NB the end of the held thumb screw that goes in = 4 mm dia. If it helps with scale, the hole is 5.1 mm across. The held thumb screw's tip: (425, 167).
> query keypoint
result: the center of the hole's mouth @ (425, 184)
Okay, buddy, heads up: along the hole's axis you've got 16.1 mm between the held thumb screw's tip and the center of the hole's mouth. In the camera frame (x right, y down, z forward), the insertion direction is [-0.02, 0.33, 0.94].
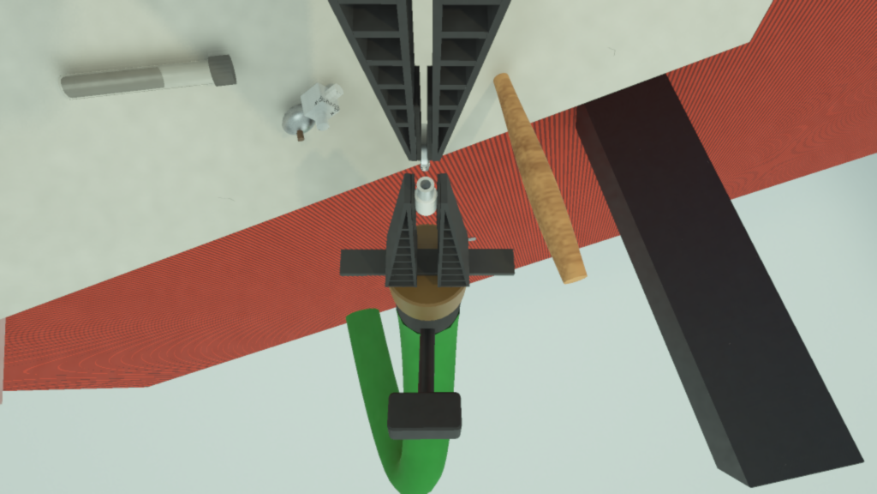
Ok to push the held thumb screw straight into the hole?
Yes. It's lined up and straight, so guide it straight in.
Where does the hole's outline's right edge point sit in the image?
(431, 184)
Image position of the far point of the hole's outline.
(425, 179)
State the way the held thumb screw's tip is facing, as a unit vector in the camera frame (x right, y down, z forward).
[-0.02, 0.33, 0.94]
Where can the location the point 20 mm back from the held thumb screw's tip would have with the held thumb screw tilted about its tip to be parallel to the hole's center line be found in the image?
(424, 141)
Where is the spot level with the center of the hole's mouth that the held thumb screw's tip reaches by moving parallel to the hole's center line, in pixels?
(425, 184)
